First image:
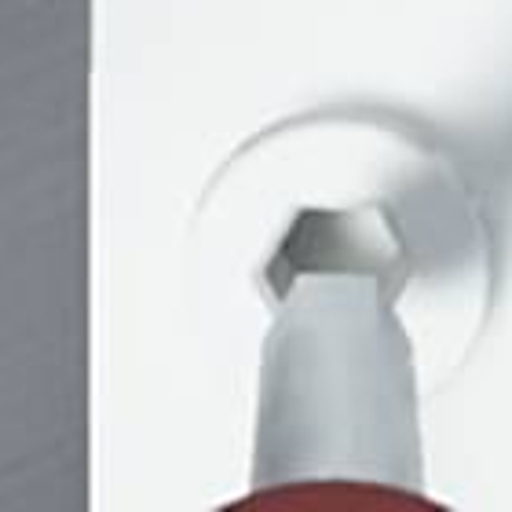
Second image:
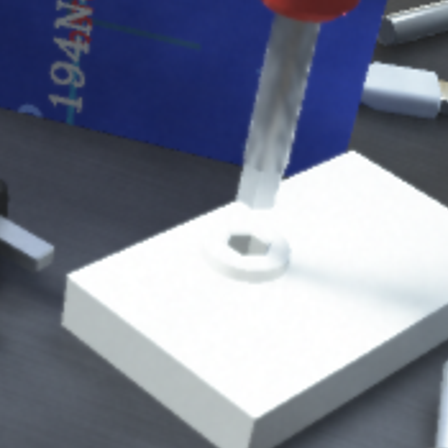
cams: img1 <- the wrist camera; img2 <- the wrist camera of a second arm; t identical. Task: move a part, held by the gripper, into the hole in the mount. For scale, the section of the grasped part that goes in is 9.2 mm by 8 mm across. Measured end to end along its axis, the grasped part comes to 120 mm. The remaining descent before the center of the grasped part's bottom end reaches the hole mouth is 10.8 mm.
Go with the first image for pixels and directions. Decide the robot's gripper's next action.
It's lined up and straight, so push it straight in.
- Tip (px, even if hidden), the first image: (337, 338)
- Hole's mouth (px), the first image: (338, 277)
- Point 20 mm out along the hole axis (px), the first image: (336, 389)
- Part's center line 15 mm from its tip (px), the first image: (337, 432)
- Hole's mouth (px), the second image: (247, 242)
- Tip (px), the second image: (256, 201)
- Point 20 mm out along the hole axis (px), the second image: (265, 163)
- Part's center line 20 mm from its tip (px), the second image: (274, 118)
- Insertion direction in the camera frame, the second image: [-0.17, 0.74, 0.66]
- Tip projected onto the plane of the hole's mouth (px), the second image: (246, 242)
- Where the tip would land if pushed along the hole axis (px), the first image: (338, 280)
